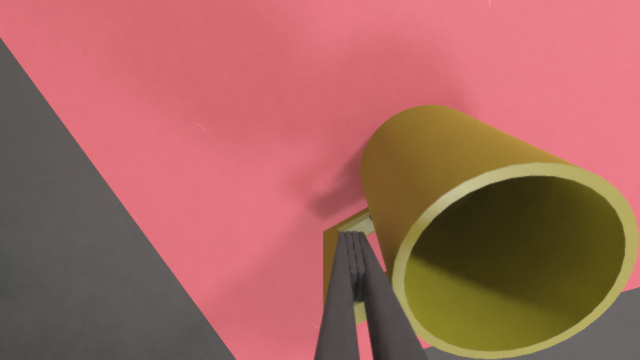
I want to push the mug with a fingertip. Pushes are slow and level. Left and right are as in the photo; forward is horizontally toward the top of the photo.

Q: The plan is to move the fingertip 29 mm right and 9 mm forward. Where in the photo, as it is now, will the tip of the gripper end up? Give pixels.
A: [434, 222]

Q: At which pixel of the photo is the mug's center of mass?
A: [435, 206]

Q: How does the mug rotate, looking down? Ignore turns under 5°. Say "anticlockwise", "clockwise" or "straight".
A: clockwise
